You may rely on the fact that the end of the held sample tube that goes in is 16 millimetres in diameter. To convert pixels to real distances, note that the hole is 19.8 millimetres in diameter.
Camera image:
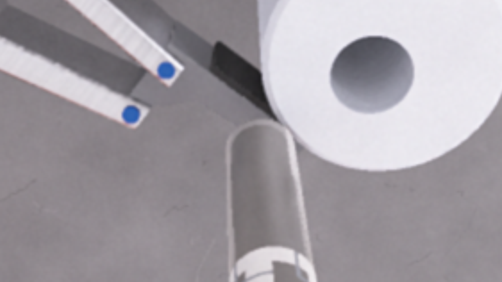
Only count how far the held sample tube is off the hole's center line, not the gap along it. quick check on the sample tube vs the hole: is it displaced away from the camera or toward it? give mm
away from the camera, 11.1 mm

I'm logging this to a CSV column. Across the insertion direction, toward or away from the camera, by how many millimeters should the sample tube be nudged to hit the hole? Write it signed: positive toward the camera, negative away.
11.1

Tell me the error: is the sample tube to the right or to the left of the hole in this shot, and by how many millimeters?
To the left, 28.4 millimeters

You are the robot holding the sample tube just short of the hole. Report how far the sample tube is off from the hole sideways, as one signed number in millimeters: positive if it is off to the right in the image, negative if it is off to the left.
-28.4 mm

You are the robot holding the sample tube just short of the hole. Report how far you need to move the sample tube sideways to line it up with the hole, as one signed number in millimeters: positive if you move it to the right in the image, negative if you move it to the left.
+28.4 mm
